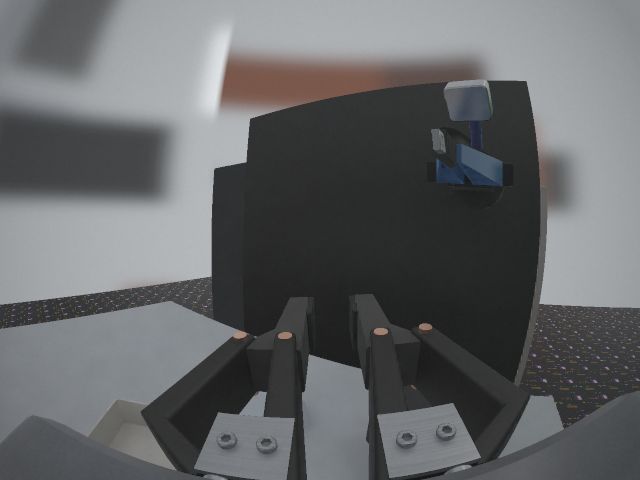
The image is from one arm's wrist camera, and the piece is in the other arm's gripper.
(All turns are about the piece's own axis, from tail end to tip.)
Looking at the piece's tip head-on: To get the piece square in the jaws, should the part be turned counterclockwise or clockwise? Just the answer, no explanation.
Clockwise
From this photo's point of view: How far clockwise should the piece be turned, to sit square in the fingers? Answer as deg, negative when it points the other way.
7
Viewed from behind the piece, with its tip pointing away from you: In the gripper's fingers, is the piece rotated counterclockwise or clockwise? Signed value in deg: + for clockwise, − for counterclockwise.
7
